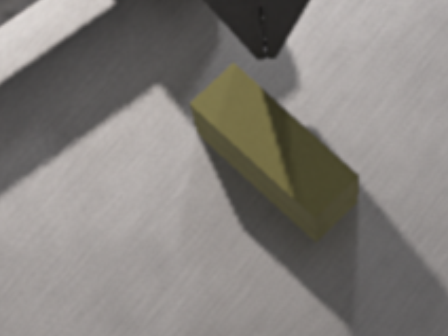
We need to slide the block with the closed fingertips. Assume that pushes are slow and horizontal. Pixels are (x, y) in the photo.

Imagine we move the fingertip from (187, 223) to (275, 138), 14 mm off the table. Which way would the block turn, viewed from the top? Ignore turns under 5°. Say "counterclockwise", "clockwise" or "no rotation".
clockwise
